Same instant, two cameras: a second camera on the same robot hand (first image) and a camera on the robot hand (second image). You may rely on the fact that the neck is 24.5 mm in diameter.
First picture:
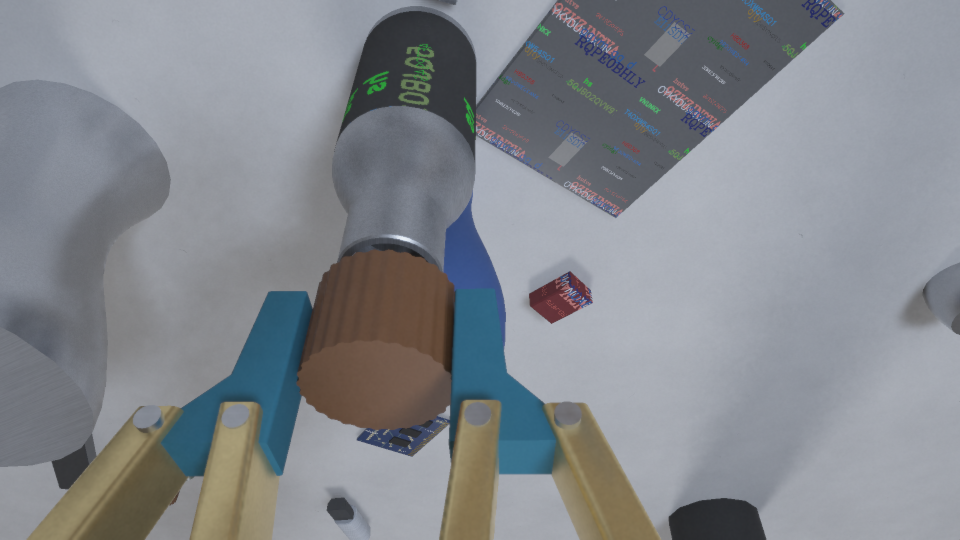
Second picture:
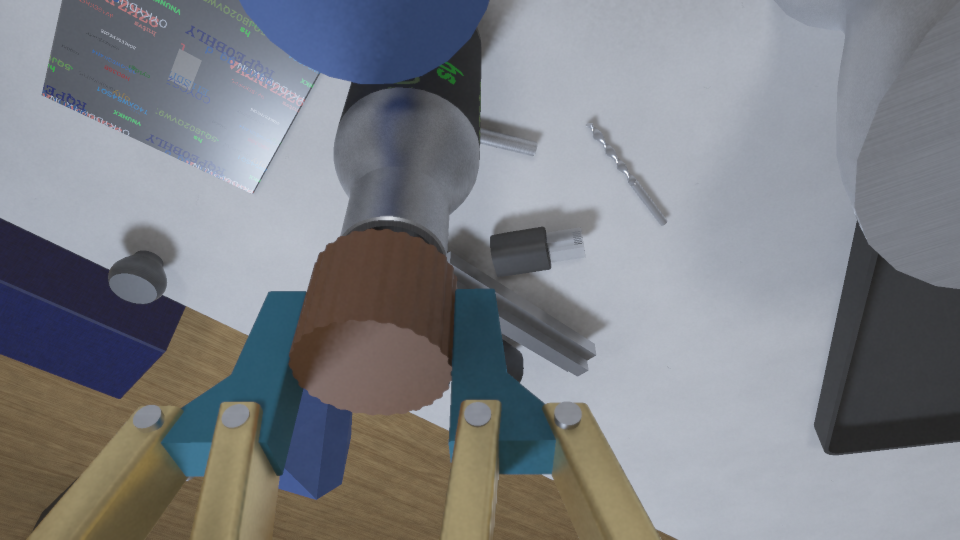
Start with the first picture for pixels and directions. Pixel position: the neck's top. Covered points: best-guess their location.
(389, 275)
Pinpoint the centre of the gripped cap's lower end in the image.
(388, 299)
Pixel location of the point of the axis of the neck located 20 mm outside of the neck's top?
(379, 344)
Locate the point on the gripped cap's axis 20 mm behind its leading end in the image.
(378, 374)
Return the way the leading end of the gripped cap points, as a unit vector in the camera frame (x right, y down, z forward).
[0.00, -0.71, 0.70]
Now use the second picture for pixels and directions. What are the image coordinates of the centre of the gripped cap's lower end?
(386, 282)
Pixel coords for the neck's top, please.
(391, 259)
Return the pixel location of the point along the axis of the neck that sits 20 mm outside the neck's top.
(381, 328)
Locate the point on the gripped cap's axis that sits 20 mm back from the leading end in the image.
(373, 357)
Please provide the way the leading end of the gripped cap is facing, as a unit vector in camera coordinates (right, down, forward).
[0.01, -0.71, 0.70]
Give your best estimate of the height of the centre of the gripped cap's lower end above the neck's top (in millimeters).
7 mm
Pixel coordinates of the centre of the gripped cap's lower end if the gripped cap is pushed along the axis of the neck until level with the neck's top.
(389, 258)
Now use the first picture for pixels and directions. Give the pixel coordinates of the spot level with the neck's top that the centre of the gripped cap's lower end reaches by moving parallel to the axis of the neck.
(391, 276)
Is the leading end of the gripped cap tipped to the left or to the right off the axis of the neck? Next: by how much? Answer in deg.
0°
